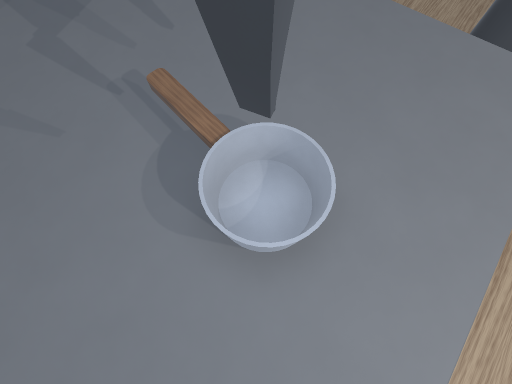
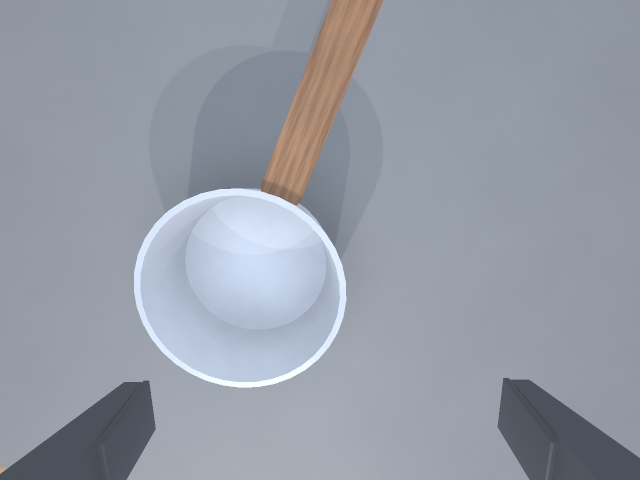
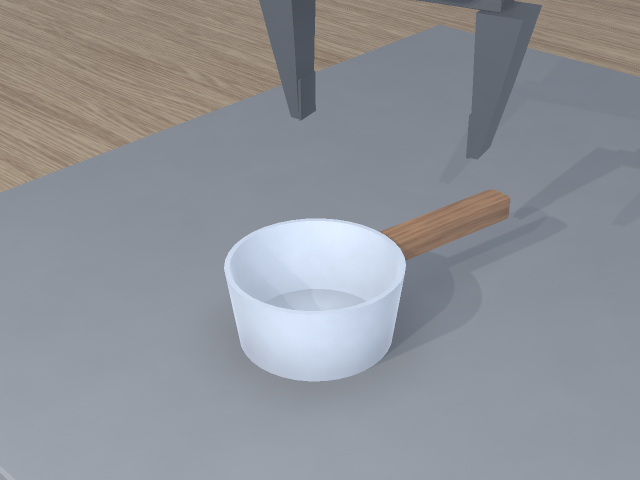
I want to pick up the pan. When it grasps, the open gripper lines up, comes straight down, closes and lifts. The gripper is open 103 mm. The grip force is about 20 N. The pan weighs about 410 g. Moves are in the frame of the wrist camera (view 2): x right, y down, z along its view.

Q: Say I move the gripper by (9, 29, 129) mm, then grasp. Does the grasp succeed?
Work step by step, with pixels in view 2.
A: Open fingertips: (254, 364) and (419, 363)
Their height above the table: 34 mm
Way in: a finger hits the pan at (246, 386).
Answer: No.

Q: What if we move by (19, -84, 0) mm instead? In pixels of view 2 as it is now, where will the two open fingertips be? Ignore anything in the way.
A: (216, 124) and (563, 119)

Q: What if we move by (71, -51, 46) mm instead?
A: (370, 234) and (619, 232)

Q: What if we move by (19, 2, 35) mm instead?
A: (240, 371) and (507, 369)

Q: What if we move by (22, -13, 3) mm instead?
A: (228, 358) and (566, 355)

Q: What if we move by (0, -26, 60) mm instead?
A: (209, 291) and (438, 289)

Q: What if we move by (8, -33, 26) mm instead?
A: (205, 283) and (488, 281)

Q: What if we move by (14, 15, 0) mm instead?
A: (200, 454) and (547, 452)

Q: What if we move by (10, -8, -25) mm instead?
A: (148, 413) and (590, 410)
